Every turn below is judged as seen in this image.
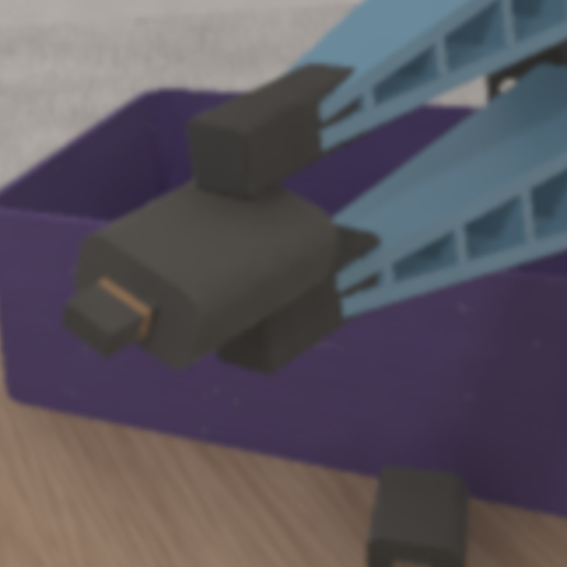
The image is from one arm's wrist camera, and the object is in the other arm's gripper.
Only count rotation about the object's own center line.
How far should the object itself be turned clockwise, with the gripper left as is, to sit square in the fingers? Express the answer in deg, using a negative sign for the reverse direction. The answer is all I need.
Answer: -21
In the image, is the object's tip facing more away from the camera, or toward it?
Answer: toward
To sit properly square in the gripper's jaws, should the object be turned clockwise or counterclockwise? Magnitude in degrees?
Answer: counterclockwise, 21 deg
